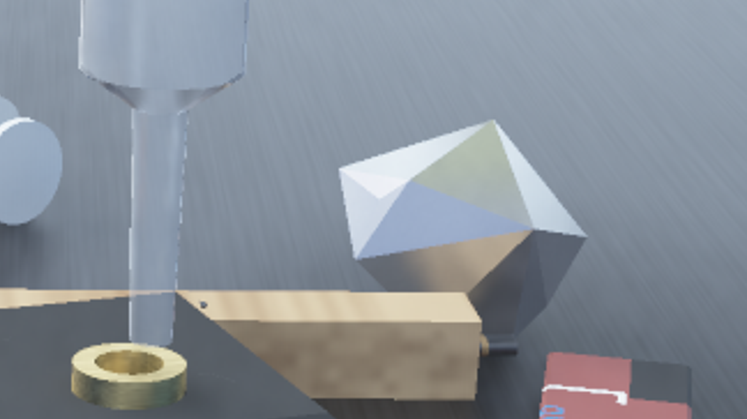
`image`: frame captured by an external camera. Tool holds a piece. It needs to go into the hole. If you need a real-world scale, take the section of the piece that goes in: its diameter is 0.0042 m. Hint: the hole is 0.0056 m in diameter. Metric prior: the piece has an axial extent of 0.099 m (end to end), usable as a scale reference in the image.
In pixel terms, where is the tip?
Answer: [150, 340]

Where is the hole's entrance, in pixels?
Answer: [129, 362]

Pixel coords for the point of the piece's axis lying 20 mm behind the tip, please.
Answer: [161, 92]

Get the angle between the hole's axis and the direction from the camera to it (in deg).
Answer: 70 deg

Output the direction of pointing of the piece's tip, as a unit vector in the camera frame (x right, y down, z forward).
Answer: [-0.02, 0.93, 0.37]

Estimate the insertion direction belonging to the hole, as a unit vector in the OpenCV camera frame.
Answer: [-0.02, 0.93, 0.37]

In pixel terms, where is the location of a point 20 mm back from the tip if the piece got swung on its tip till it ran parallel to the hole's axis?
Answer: [161, 92]

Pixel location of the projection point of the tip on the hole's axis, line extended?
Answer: [130, 333]

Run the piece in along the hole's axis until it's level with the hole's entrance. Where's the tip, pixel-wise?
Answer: [149, 369]

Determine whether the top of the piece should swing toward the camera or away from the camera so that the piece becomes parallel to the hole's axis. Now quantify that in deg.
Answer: 0 deg

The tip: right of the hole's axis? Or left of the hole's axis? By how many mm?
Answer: Right, 2 mm

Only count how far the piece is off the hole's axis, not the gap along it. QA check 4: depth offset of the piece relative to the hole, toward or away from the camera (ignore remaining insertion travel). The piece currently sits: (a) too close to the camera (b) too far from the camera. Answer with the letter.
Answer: a

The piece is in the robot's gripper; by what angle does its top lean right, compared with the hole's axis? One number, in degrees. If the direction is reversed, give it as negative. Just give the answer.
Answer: 0
